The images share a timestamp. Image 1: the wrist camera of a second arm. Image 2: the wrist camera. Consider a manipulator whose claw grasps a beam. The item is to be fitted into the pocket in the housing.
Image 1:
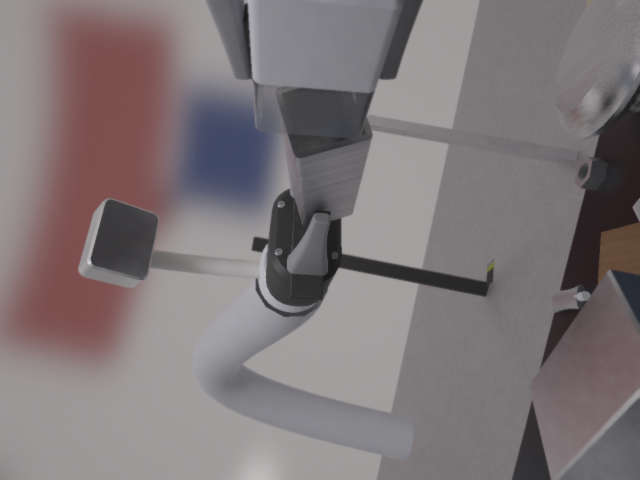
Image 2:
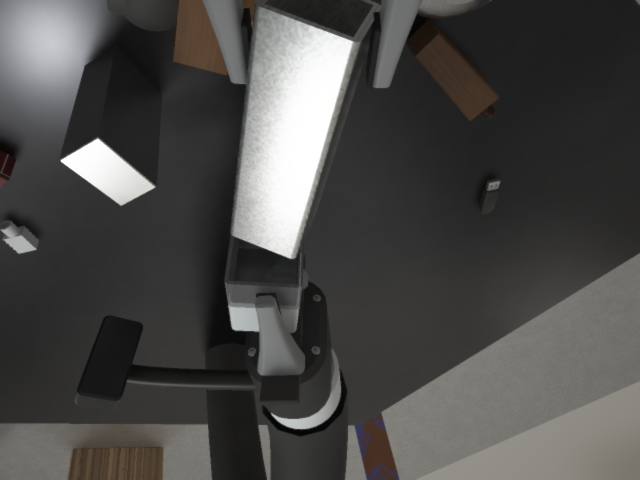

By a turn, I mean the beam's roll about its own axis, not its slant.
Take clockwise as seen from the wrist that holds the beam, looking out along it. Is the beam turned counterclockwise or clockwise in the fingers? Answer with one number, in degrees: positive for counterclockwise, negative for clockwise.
-17
